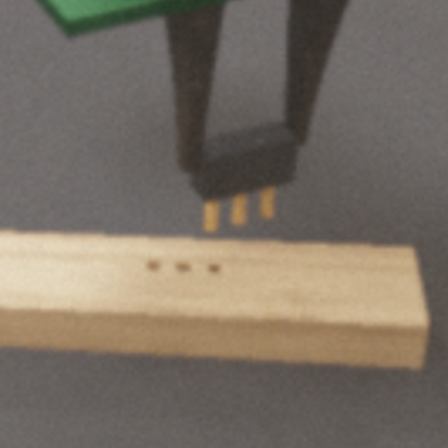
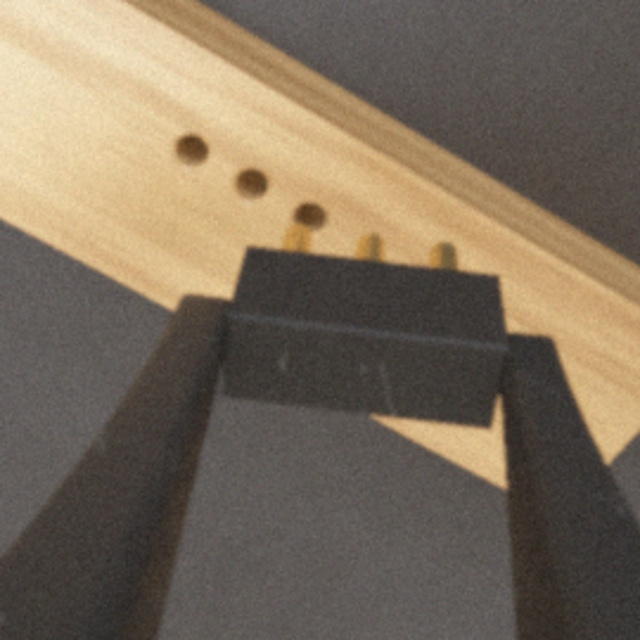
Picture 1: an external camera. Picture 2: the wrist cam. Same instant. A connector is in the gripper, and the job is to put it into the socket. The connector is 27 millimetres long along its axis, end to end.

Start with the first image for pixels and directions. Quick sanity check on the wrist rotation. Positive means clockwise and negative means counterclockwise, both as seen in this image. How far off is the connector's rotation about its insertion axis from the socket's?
-25.0°

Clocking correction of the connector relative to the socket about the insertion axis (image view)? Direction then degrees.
CW 25.0 deg

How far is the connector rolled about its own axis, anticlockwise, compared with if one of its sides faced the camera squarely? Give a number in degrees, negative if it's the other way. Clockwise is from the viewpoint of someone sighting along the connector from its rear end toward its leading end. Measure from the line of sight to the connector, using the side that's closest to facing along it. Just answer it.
30.9

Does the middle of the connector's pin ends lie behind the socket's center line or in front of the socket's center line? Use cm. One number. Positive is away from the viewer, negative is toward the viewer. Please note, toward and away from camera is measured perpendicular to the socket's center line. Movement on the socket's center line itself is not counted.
0.7

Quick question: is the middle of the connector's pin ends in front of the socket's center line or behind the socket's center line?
behind

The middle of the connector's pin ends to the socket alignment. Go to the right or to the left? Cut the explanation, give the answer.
left
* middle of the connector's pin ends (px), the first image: (238, 221)
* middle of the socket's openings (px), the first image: (184, 266)
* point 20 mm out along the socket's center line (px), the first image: (188, 207)
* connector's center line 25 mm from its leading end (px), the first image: (244, 144)
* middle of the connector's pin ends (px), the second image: (371, 245)
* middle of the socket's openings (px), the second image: (251, 186)
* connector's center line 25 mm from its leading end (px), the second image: (362, 364)
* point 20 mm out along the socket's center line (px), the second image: (228, 261)
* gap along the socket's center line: 1.2 cm
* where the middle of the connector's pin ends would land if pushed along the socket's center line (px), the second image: (374, 203)
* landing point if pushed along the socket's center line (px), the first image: (234, 254)

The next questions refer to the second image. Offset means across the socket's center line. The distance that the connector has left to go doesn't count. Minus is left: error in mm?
15 mm
